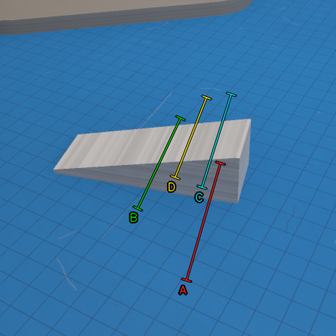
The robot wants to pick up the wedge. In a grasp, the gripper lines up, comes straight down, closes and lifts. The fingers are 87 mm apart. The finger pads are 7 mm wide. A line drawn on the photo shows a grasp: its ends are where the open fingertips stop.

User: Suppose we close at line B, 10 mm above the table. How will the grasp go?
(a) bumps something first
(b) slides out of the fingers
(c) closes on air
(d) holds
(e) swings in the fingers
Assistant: d
